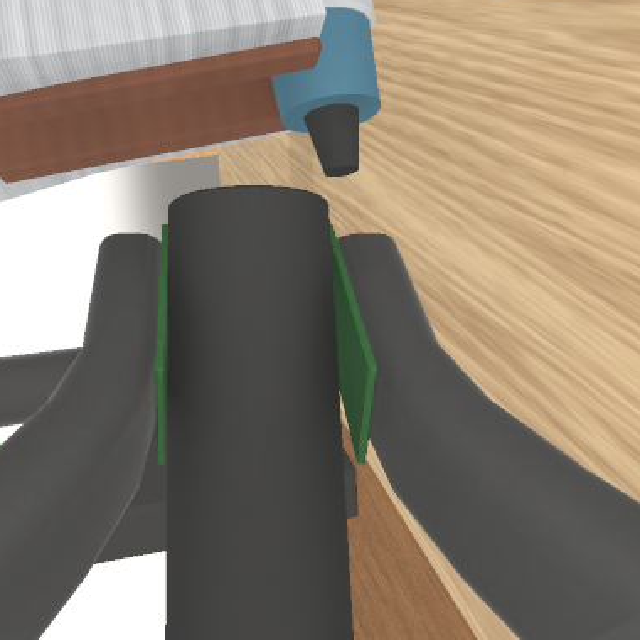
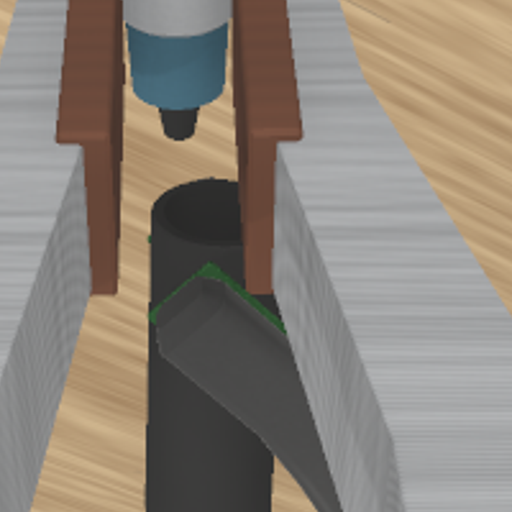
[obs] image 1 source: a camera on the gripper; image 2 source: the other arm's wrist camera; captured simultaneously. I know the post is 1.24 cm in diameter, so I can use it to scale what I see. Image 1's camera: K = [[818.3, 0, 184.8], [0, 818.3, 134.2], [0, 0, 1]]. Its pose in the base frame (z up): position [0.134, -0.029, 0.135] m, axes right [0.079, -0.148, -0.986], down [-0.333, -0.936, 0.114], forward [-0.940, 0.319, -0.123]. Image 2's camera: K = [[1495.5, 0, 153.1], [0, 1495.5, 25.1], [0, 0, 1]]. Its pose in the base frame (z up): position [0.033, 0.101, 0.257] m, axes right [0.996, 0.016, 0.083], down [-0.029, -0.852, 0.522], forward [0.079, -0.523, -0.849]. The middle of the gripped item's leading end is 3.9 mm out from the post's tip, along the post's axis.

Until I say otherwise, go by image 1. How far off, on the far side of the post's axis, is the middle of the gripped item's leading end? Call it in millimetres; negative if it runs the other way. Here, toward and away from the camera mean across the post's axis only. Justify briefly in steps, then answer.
Image 1: leading end at (247, 205), post at (341, 171)
Image 2: leading end at (220, 211), post at (179, 132)
Let g be the gap along the axis, d the offset away from image 1's camera, and s the offset to the right in image 1
s ≈ -10.3 mm
In image 1 it looks 1.8 mm out along the axis: 0.96 g + 0.29 d + 0.02 s = 1.8
In image 2 it looks 4.7 mm across the axis (right is positive): -0.99 d + 0.16 s = 4.7
Solving: g = 4.0 mm, d = -6.4 mm
So: -6.4

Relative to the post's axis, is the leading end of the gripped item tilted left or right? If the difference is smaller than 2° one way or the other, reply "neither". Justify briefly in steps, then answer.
Leading end at (247, 205)
30 mm back along its center line: (256, 527)
If it were straight, that would be at (292, 526)
The difference has a component of 37.1 px left
At about 11.09 px/mm, that's 37.1 / 11.09 = 3.3 mm
Its tail end leans asin(3.3 / 30) = 6° that way, so its leading end points right
So: right

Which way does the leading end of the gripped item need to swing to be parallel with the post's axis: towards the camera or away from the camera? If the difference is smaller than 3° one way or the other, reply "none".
none
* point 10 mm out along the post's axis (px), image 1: (358, 261)
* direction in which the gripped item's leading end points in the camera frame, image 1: [0.00, -0.95, 0.32]
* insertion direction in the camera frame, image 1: [-0.11, -0.93, 0.36]
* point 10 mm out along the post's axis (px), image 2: (180, 198)
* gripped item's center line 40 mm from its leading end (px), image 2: (208, 483)
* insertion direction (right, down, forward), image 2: [-0.02, -0.87, -0.49]
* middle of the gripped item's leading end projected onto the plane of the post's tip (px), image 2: (220, 184)
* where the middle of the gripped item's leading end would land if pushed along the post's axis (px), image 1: (242, 168)

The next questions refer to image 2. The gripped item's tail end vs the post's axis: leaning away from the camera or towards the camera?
towards

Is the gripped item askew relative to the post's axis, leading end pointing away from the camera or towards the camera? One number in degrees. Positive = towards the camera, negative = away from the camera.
-6

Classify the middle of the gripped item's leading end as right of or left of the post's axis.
right

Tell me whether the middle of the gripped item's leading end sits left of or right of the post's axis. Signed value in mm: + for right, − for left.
+4.8
